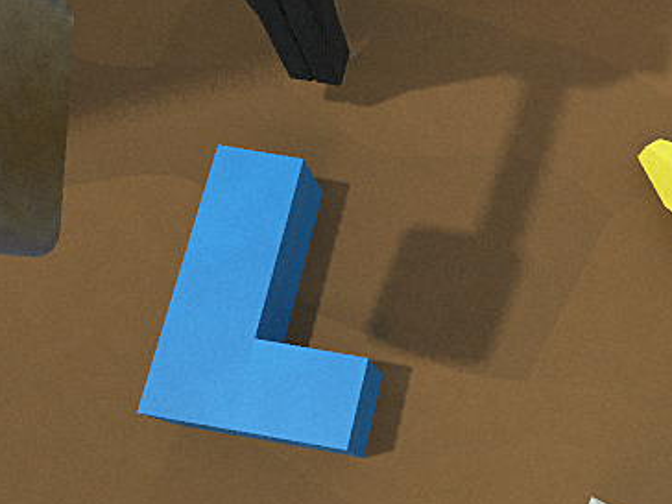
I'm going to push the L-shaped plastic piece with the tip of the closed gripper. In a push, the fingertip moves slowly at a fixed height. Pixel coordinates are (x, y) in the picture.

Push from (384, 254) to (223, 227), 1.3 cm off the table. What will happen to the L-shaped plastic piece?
It slides, and turns counterclockwise by about 35° (seen from above).

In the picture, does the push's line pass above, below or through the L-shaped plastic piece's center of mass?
Above it

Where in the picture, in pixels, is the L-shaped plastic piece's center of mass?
(258, 322)
